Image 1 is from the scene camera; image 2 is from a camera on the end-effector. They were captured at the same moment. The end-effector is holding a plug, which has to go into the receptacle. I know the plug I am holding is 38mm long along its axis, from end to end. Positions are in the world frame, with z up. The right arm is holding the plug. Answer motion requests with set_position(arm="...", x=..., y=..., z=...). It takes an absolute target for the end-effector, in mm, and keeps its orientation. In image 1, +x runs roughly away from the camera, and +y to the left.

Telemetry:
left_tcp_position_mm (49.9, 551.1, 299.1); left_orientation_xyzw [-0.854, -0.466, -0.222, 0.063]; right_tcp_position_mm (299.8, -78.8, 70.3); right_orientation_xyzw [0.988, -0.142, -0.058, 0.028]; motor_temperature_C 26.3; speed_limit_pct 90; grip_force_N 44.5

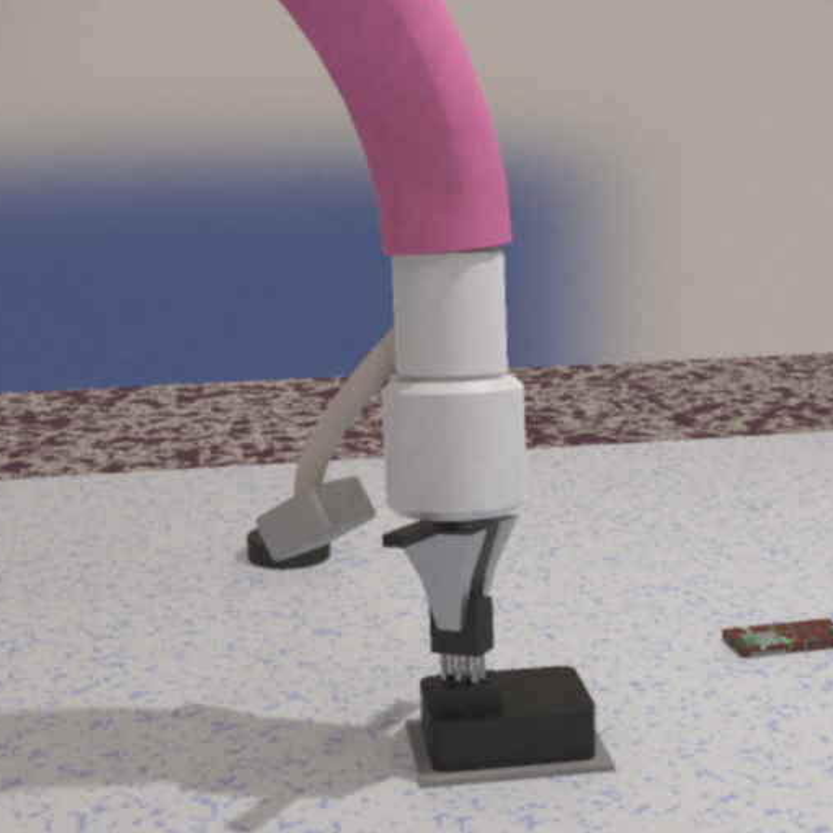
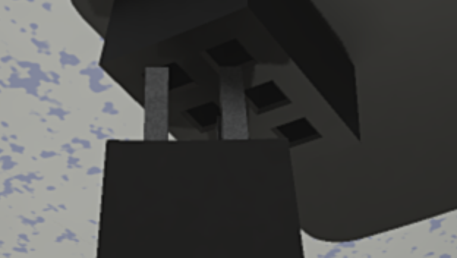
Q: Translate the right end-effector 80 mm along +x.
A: set_position(arm="right", x=379.8, y=-78.8, z=70.3)
